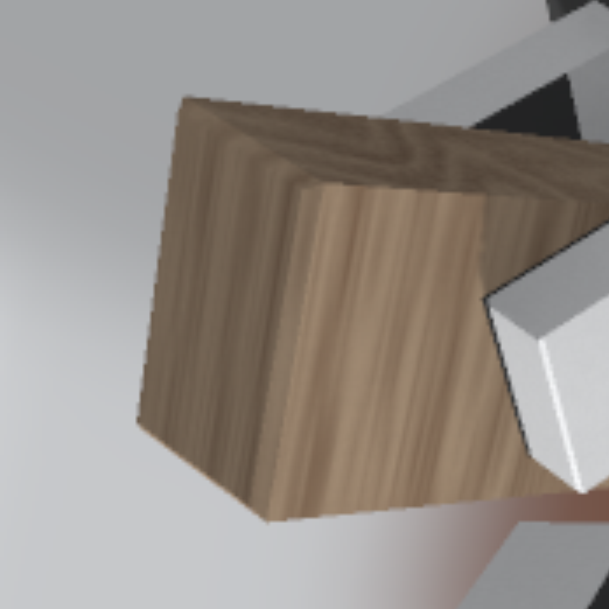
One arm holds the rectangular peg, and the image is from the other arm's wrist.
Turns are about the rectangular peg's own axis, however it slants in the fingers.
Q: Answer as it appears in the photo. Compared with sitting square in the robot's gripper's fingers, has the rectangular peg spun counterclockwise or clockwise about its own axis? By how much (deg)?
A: counterclockwise, 3 degrees
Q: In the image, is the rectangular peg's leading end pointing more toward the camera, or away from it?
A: toward
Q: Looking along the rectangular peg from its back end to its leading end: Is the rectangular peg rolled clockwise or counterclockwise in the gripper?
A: clockwise
